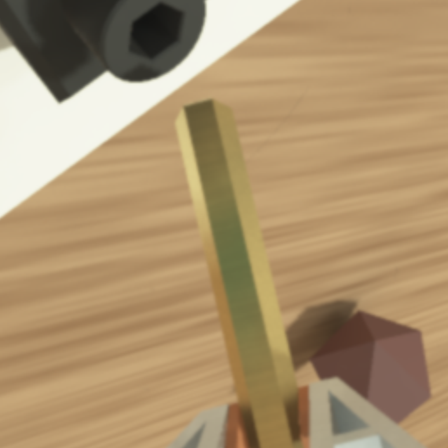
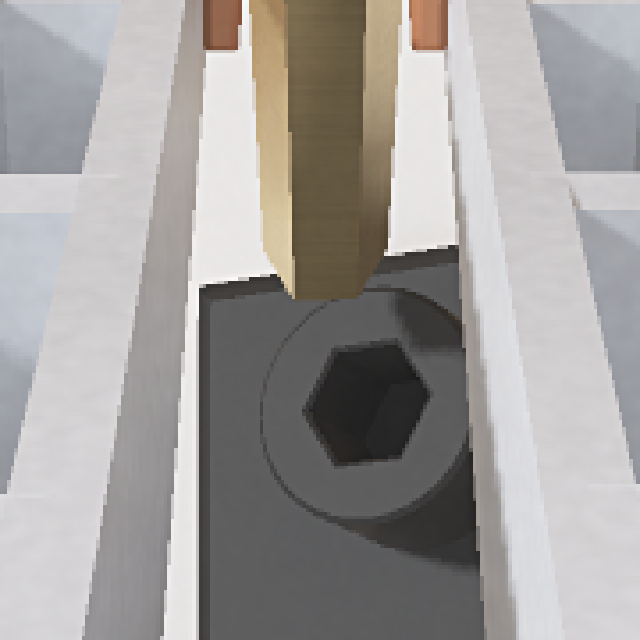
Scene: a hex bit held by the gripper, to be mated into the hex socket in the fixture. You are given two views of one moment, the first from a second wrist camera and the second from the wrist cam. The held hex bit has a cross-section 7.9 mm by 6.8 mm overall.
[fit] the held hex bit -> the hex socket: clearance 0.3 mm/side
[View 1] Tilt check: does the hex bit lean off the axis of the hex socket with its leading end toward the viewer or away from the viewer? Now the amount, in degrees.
Toward, 1°
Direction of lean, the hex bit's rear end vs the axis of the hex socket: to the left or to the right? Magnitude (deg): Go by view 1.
Left, 24°
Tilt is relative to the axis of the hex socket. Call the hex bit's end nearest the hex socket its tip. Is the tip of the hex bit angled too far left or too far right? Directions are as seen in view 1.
Too far right
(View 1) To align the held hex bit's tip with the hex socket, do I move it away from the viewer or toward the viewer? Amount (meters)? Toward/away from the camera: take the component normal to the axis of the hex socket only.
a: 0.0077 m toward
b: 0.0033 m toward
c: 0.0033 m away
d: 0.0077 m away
a
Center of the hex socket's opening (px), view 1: [156, 33]
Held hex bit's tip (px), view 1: [202, 112]
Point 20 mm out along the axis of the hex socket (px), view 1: [246, 141]
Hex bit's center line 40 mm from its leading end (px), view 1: [268, 396]
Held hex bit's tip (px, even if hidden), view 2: [325, 252]
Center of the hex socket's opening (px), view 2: [366, 402]
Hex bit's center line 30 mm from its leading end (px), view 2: [325, 27]
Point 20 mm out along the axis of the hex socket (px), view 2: [230, 325]
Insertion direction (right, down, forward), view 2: [0.33, 0.36, 0.87]
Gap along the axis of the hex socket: 0.0075 m
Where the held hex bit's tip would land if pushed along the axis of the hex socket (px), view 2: [371, 283]
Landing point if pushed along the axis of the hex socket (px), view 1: [171, 74]
